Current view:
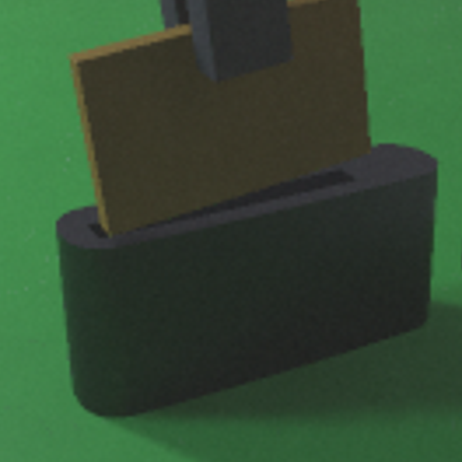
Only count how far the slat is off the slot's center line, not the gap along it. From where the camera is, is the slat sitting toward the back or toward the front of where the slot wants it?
front
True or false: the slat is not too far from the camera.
True
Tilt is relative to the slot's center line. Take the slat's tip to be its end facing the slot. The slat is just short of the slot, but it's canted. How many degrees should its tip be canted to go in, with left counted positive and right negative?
+6°
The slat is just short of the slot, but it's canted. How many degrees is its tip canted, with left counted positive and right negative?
-6°
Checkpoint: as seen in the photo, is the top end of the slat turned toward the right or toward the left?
left
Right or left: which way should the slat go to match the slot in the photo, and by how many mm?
Left, 2.8 mm
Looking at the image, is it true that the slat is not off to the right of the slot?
No
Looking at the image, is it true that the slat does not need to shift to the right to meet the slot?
Yes
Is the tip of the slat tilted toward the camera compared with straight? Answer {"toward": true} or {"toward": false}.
{"toward": false}
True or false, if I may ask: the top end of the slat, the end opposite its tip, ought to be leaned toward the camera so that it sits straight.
False
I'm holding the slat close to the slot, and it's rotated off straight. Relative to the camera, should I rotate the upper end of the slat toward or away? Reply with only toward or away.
away
